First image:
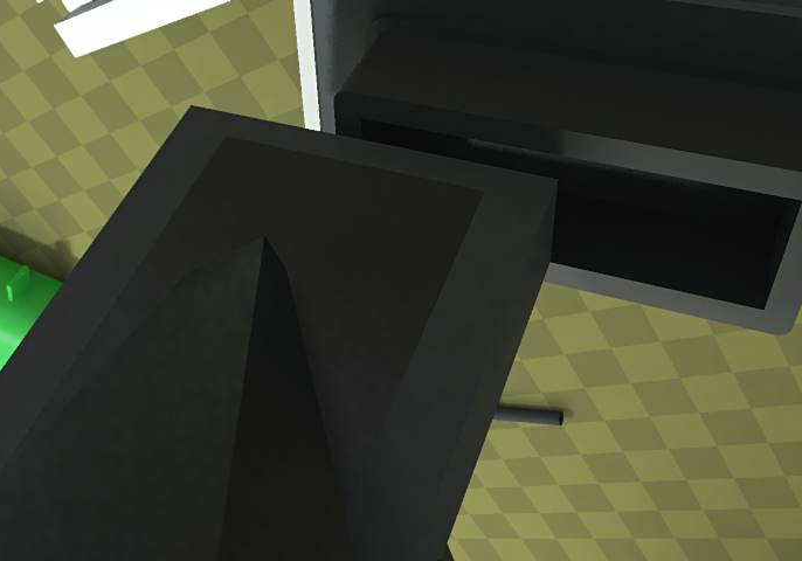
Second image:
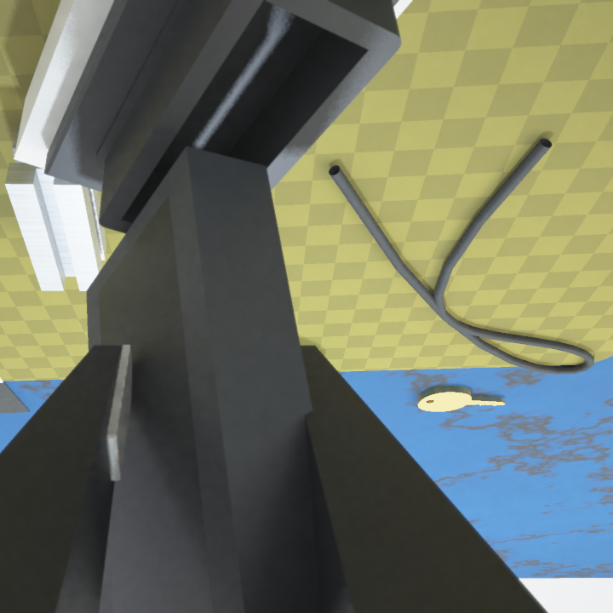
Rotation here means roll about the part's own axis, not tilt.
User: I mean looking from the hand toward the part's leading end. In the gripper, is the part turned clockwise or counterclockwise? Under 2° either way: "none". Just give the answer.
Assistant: Clockwise

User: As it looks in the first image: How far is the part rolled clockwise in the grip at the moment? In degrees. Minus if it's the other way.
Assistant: 27.2

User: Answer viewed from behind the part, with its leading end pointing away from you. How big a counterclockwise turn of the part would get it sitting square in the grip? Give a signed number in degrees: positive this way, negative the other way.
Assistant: 27.2

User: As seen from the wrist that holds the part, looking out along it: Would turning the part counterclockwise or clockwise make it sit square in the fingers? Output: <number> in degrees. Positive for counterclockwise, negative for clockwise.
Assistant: 27.2
